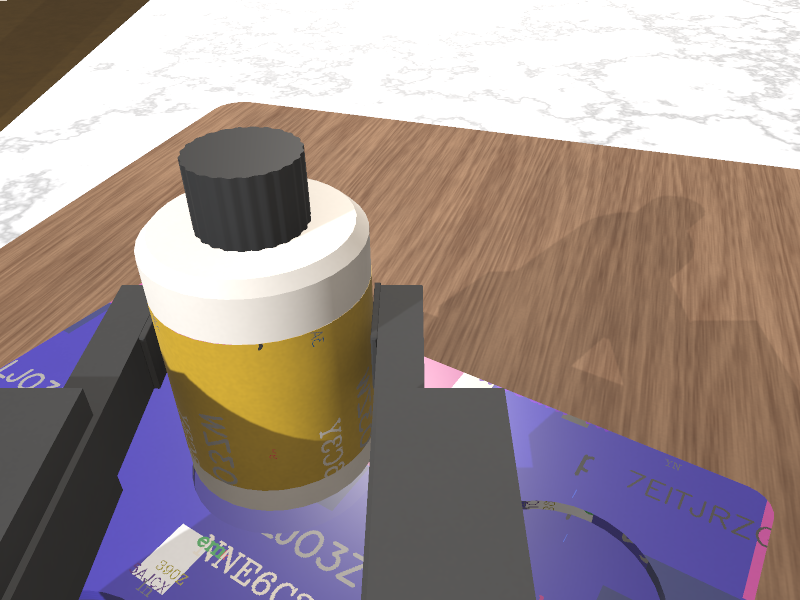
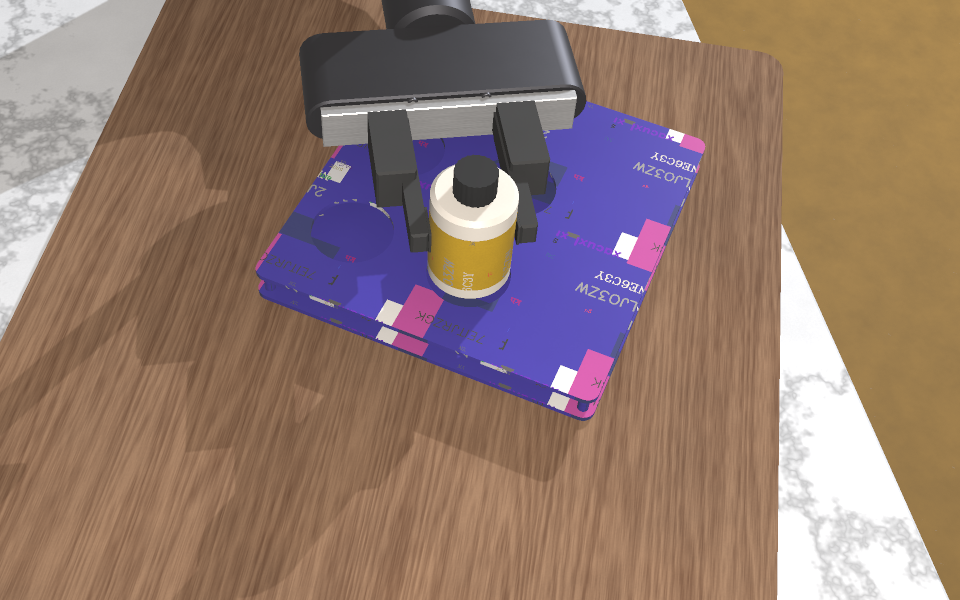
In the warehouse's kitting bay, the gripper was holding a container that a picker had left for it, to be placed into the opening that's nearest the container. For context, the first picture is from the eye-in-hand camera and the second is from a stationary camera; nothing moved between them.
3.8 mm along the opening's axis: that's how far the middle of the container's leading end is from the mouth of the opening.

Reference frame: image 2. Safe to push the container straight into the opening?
Yes. It's lined up and straight, so slide it straight in.
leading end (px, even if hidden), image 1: [287, 440]
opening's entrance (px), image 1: [287, 454]
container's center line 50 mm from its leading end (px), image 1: [253, 226]
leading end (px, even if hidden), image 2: [468, 268]
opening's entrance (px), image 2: [468, 273]
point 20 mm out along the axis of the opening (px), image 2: [471, 244]
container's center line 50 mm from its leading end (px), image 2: [474, 192]
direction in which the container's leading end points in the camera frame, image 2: [-0.06, 0.60, 0.79]
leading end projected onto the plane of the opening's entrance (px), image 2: [468, 273]
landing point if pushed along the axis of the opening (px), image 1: [289, 453]
